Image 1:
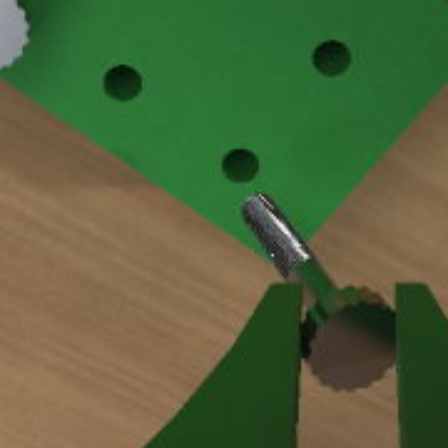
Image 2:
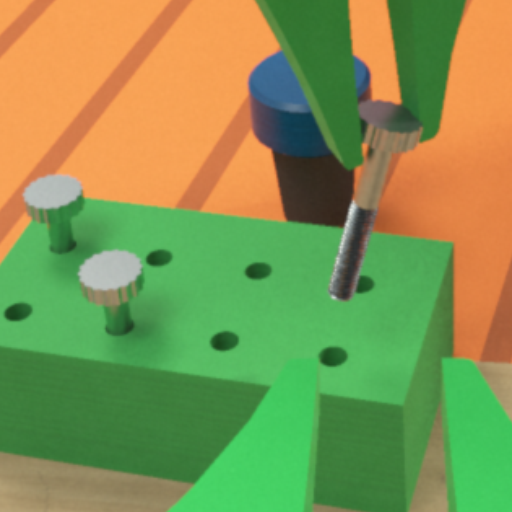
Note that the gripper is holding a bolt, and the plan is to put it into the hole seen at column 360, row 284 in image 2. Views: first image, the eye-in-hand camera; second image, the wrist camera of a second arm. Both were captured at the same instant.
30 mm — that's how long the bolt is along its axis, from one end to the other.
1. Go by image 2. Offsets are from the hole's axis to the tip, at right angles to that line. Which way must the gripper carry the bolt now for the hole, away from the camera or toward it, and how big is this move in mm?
Away from the camera, 16 mm.
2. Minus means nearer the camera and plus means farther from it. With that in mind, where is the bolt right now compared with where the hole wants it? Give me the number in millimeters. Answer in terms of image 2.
-16 mm
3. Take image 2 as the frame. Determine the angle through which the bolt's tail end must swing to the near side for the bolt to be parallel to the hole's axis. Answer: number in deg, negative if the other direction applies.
6
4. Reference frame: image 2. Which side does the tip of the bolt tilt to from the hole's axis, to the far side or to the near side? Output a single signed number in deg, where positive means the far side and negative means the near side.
-6
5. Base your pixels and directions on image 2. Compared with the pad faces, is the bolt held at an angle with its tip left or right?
left
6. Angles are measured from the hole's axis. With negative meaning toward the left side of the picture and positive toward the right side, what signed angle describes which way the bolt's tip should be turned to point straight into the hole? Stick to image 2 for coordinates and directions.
+16°
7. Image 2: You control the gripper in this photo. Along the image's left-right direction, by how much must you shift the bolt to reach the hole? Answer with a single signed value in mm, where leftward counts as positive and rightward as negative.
-3 mm
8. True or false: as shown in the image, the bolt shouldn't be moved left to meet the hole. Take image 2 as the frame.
True
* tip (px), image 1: (257, 208)
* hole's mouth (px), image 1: (331, 58)
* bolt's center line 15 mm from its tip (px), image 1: (302, 272)
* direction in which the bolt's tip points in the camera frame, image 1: [-0.36, -0.31, 0.88]
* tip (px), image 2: (340, 294)
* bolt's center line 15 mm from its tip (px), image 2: (364, 207)
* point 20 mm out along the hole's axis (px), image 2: (355, 181)
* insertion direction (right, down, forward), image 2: [0.03, 0.85, 0.53]
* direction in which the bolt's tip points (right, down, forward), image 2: [-0.24, 0.88, 0.41]
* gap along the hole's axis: 11 mm
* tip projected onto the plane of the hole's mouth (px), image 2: (343, 352)
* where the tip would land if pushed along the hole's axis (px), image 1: (255, 165)
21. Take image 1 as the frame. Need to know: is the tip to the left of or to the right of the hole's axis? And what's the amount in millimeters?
10 mm left
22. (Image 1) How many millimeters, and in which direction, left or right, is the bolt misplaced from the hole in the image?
10 mm, left
